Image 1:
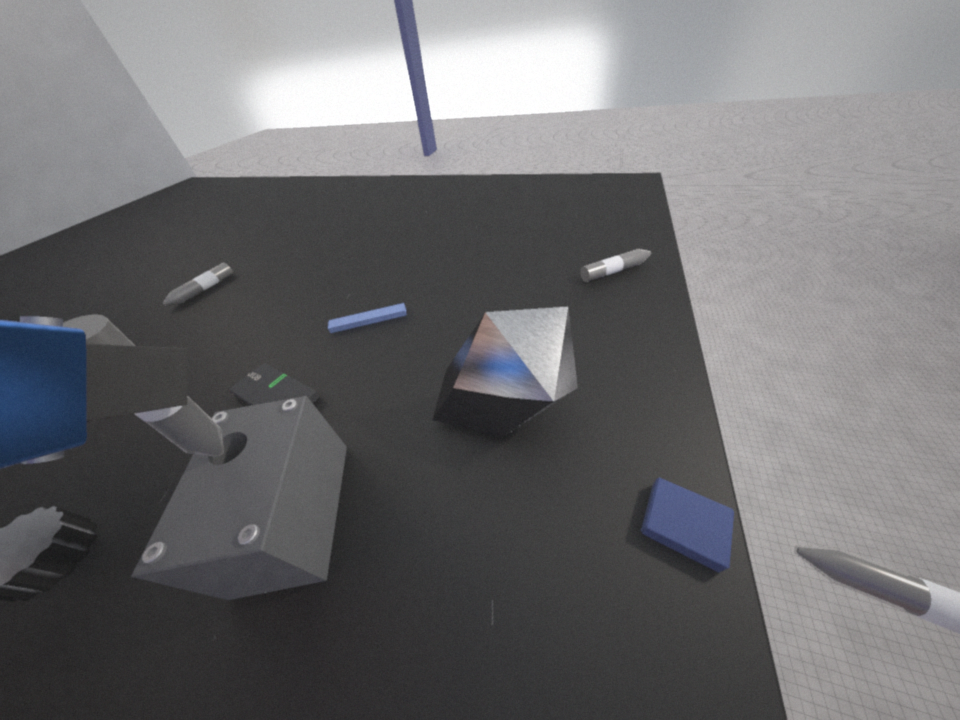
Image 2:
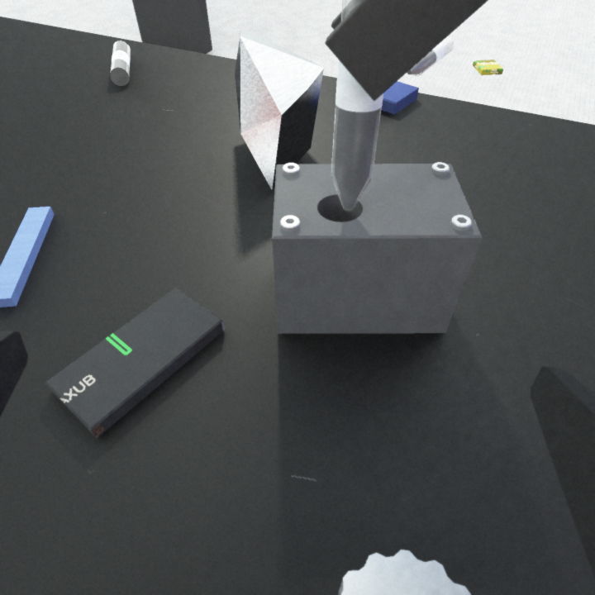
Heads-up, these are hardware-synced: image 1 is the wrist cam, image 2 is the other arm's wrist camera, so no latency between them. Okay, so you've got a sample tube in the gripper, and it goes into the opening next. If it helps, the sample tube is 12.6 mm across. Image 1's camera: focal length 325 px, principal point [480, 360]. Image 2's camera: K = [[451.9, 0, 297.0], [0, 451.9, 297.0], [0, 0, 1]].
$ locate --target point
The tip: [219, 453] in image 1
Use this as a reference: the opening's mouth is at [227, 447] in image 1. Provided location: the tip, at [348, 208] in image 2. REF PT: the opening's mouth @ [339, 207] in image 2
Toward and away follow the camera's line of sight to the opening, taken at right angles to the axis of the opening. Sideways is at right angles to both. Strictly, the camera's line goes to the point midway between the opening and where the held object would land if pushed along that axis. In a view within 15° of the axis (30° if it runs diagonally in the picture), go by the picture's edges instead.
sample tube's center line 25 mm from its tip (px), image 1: [178, 418]
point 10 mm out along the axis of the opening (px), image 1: [211, 435]
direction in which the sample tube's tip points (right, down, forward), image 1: [-0.02, 0.69, 0.72]
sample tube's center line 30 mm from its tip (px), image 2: [357, 113]
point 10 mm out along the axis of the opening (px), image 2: [342, 181]
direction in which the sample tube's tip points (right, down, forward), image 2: [-0.01, 0.75, 0.66]
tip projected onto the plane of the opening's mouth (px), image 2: [347, 211]
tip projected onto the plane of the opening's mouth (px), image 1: [221, 454]
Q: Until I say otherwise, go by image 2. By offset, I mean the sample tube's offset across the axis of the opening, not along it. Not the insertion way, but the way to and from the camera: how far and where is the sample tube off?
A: 1.5 mm too close to the camera
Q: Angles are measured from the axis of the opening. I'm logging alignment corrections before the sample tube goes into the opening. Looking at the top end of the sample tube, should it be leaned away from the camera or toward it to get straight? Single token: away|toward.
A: toward
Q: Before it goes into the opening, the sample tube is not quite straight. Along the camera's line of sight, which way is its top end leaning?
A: Away from the camera
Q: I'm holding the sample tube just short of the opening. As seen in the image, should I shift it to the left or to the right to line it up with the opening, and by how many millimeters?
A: To the left, 2.7 mm
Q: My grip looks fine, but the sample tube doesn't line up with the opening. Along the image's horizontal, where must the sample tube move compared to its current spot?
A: To the left of it.
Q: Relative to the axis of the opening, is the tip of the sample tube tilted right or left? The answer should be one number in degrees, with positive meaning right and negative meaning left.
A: 0
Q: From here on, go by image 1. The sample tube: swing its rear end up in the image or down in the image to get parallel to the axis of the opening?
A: down
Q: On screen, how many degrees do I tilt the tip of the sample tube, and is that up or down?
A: 3°, up
